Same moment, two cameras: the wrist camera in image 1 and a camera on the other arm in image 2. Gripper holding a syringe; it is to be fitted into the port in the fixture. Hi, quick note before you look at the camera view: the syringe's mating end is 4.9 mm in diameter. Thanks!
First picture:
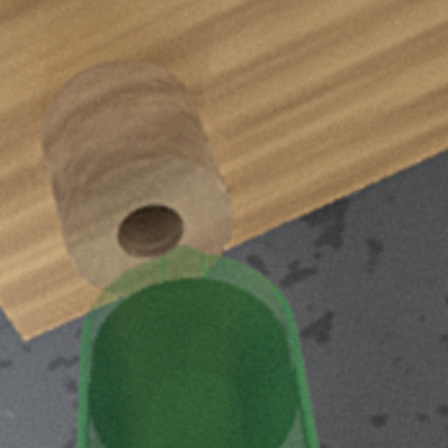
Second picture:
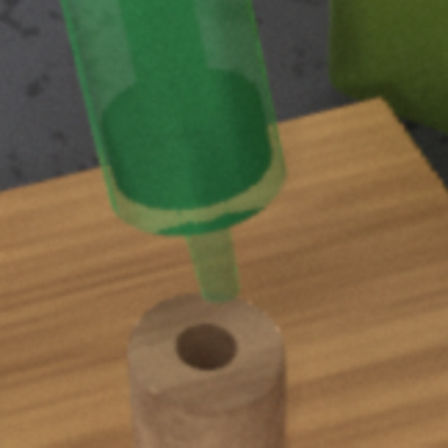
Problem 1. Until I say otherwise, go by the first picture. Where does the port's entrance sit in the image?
(150, 232)
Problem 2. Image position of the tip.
(183, 264)
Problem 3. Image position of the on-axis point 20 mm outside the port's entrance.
(196, 377)
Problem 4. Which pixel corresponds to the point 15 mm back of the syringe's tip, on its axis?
(189, 358)
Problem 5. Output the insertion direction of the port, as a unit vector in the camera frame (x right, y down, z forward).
[-0.16, -0.65, 0.74]
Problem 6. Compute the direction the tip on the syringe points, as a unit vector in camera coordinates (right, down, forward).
[0.01, -0.55, 0.84]
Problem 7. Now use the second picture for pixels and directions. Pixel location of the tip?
(221, 291)
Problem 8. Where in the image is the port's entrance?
(206, 347)
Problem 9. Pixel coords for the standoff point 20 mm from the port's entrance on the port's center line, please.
(201, 203)
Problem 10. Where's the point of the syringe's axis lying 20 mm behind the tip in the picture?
(183, 125)
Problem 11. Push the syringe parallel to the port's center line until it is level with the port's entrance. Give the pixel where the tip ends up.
(222, 338)
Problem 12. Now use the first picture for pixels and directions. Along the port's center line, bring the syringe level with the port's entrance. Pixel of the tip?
(168, 219)
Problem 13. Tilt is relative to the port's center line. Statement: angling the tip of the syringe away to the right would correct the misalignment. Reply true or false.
false
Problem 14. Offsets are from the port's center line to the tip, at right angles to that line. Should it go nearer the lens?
No
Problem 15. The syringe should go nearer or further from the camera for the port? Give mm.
Further, 1 mm.
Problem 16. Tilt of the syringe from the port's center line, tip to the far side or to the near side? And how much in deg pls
10.6° to the far side
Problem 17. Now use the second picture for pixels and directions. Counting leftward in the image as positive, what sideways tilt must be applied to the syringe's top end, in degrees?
-9.3°
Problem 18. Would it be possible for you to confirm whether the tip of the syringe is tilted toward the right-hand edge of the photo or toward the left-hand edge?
It is tilted toward the right-hand edge.
